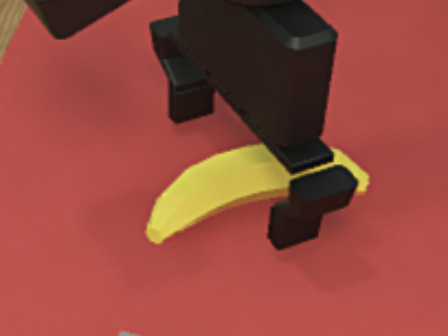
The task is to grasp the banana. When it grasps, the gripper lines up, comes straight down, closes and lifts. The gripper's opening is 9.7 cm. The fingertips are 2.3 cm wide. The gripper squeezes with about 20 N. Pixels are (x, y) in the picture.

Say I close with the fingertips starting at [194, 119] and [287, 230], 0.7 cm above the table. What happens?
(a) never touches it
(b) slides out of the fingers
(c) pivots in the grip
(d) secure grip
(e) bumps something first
d
